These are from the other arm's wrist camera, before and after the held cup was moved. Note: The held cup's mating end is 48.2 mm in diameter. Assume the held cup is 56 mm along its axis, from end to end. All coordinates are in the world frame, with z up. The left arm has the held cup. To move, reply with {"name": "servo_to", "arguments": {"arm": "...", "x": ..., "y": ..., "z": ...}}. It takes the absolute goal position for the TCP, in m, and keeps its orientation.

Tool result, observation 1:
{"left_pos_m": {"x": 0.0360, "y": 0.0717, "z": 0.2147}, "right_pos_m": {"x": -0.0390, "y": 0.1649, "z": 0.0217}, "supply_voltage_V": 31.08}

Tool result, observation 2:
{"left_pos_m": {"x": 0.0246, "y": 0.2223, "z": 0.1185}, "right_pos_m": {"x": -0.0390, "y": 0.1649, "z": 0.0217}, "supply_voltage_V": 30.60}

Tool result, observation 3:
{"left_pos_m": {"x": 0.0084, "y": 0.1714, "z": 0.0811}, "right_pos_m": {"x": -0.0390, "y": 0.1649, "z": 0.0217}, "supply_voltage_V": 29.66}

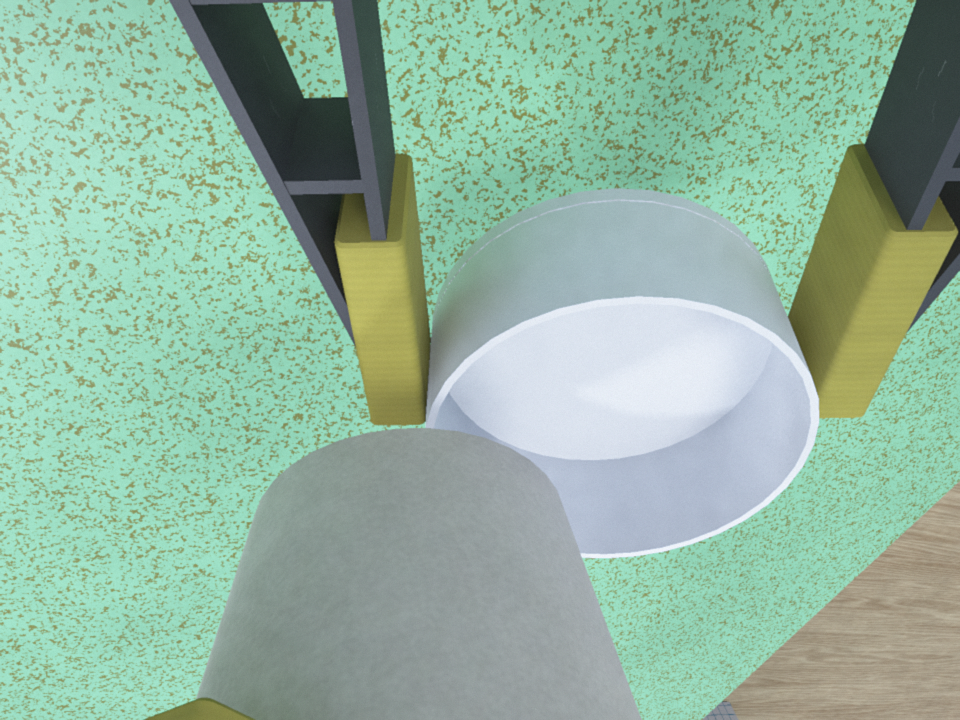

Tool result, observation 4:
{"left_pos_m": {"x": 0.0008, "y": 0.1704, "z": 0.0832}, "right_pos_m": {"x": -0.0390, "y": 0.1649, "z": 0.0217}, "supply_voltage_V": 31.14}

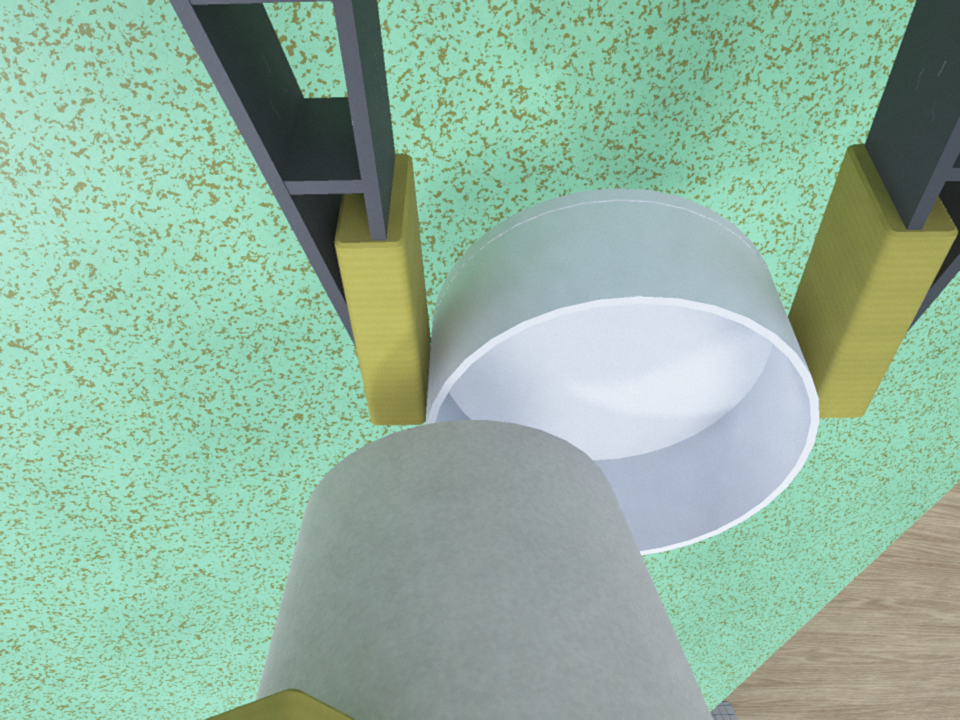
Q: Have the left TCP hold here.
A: {"name": "servo_to", "arguments": {"arm": "left", "x": 0.0008, "y": 0.1704, "z": 0.0832}}
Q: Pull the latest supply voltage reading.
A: 31.14 V
